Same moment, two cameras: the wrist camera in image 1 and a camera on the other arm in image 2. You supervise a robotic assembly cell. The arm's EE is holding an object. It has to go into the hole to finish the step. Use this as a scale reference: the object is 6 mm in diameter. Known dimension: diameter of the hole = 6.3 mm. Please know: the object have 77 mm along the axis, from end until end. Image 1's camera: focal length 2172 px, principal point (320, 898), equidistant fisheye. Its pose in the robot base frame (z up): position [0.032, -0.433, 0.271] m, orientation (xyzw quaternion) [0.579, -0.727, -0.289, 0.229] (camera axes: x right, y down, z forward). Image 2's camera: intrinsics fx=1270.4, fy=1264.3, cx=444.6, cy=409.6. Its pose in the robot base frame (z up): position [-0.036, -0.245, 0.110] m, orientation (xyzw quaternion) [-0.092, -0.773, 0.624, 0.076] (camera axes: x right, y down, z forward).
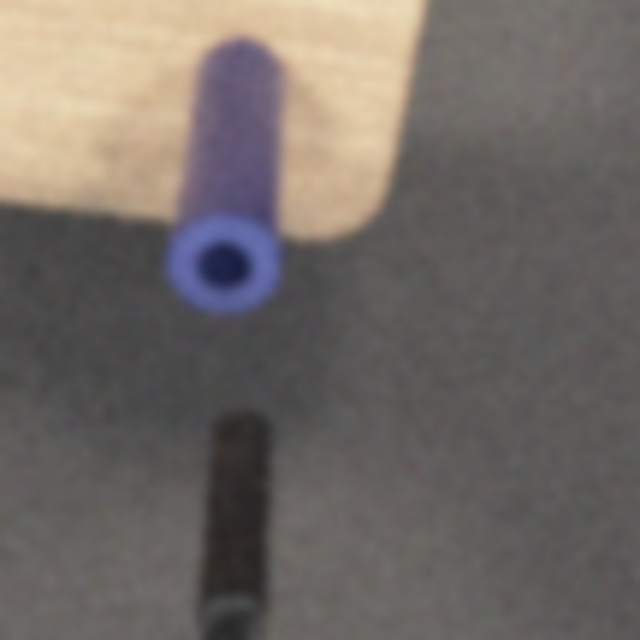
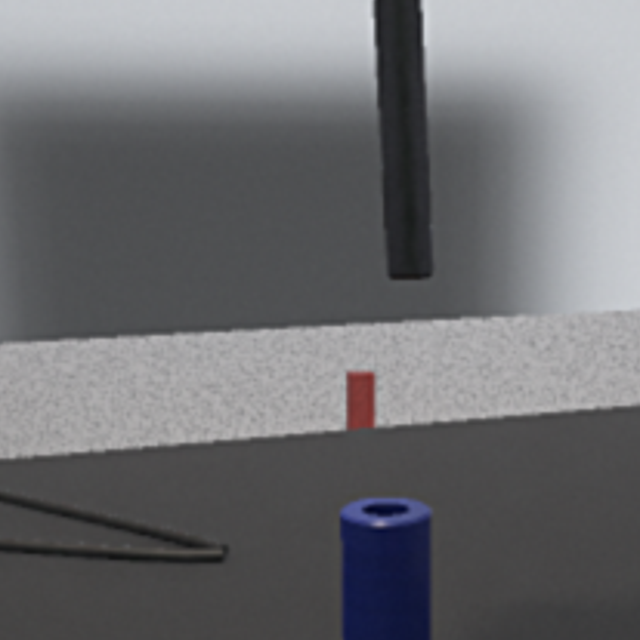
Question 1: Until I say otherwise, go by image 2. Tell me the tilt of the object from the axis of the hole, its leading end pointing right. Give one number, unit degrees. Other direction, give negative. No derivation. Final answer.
2
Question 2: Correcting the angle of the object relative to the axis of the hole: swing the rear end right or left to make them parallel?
right
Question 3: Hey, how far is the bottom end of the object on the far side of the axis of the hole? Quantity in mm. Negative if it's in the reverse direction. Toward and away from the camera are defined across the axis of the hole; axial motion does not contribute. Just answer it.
3
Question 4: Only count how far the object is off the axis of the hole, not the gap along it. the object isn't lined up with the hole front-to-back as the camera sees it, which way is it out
back, away from the camera
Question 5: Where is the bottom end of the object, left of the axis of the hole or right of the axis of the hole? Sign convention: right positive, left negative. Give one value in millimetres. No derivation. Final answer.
3
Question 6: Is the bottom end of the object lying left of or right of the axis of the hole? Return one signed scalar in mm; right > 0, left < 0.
3
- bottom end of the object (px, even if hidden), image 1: (243, 433)
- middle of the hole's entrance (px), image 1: (224, 266)
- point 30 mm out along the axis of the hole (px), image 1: (212, 405)
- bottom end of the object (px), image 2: (410, 278)
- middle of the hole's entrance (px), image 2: (386, 509)
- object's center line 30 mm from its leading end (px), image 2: (398, 32)
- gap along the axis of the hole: 30 mm
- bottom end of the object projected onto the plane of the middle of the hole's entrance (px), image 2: (411, 503)
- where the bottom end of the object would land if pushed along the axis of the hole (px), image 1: (251, 292)
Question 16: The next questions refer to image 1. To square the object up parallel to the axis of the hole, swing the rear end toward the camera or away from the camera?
away
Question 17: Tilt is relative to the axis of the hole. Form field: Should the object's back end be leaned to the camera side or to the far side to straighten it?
The back end should be leaned 2° to the far side.
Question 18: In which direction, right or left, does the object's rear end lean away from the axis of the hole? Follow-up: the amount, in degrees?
0°
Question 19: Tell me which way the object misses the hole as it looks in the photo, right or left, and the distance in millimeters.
Right, 3 millimeters
